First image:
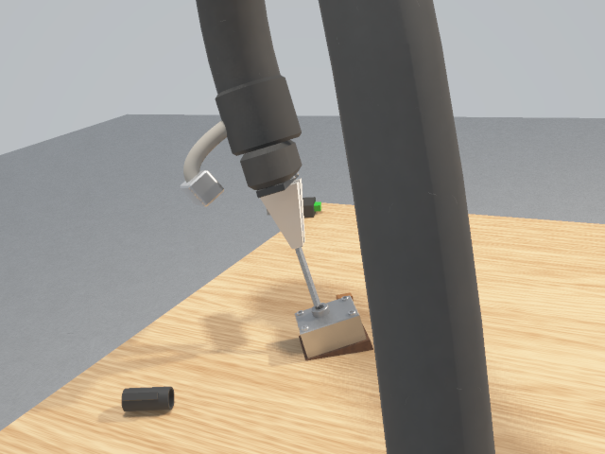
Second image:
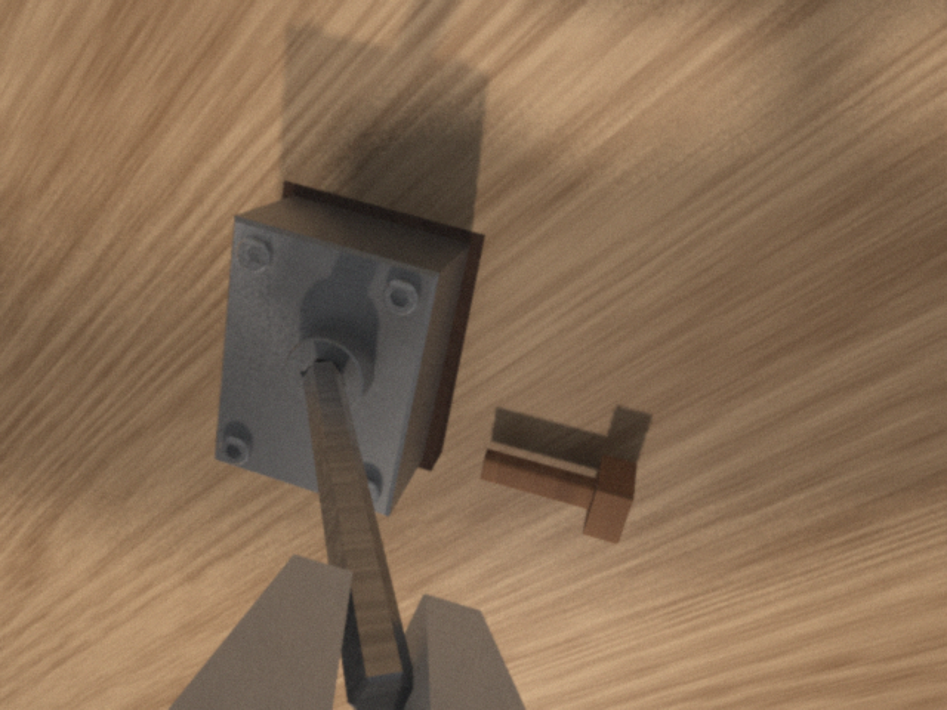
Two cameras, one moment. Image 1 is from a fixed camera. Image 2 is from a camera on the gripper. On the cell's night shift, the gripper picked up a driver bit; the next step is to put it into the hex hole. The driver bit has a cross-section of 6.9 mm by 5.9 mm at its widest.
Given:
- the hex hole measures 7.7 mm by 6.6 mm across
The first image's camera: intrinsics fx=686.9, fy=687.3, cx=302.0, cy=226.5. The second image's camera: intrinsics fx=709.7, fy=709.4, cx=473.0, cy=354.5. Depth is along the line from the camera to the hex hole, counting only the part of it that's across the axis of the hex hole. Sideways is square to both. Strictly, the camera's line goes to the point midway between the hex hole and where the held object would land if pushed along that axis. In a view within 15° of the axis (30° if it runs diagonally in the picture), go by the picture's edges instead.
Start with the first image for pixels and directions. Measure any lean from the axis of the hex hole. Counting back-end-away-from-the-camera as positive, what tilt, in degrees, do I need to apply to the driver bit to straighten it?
-28.6 degrees
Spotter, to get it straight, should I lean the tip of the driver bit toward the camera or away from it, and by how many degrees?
Away from the camera, 28.6°
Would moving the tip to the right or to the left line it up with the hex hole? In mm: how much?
right, 1 mm
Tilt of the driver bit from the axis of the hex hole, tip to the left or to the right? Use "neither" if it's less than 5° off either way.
neither
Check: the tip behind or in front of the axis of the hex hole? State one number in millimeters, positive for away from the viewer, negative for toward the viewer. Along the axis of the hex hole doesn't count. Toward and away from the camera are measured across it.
0
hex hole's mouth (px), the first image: (319, 307)
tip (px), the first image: (317, 305)
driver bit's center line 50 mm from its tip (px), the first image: (299, 251)
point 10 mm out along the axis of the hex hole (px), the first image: (316, 297)
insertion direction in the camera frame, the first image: [0.27, 0.89, 0.36]
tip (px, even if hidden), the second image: (322, 375)
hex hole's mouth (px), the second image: (322, 378)
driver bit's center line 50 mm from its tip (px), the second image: (359, 570)
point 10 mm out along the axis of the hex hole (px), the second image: (298, 400)
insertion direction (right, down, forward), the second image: [0.22, -0.35, 0.91]
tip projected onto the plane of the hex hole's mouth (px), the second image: (325, 372)
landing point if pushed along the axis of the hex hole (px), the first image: (318, 307)
